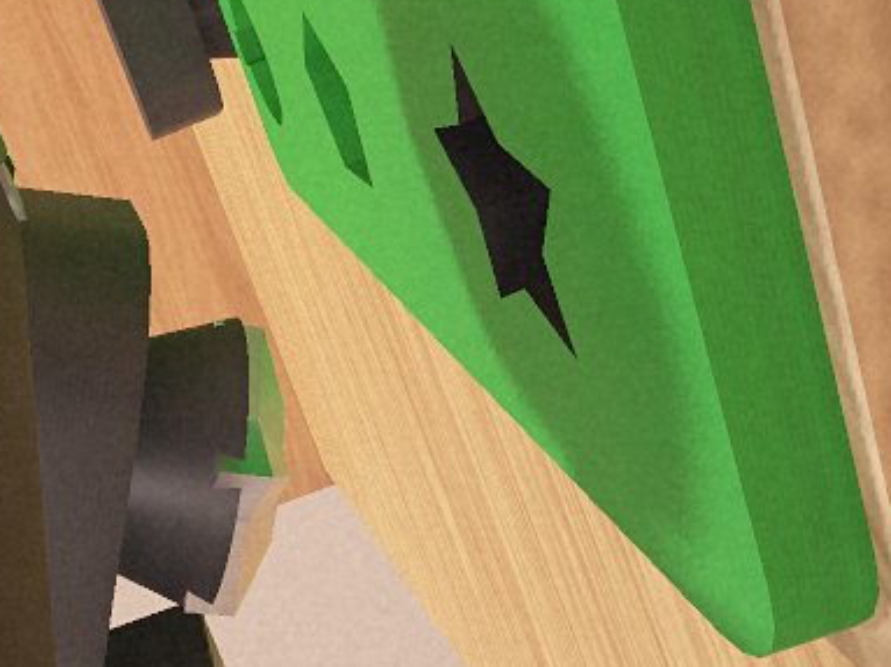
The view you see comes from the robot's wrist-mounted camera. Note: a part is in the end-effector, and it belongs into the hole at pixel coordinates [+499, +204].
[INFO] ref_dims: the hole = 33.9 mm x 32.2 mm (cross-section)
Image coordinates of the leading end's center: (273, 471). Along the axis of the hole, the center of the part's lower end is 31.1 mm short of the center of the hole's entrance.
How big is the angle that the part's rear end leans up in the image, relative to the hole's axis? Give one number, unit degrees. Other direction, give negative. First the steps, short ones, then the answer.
Leading end at (273, 471)
20 mm back along its center line: (107, 453)
If it were straight, that would be at (117, 529)
The difference has a component of 75.3 px up in the image
At about 8.39 px/mm, that's 75.3 / 8.39 = 9.0 mm
Its rear end leans asin(9.0 / 20) = 27° that way, so its leading end points down in the image
Answer: 27
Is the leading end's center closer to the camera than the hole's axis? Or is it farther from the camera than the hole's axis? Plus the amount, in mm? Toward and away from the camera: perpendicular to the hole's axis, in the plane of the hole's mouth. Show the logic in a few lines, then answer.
Leading end at (273, 471), hole at (499, 204)
Gap along the axis ≈ 31.1 mm
Pushed straight in, it lands at (524, 379)
Its miss has a component of 44.9 px farther from the camera
Scale that way ≈ 2.25 px/mm
Offset = 44.9 / 2.25 = 20.0 mm
Answer: 20.0 mm farther
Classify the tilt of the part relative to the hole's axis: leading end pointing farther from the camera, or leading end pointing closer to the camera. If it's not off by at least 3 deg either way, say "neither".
Farther
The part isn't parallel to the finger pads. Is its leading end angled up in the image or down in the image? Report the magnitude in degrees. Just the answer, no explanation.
29 deg down
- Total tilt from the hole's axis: 29 deg
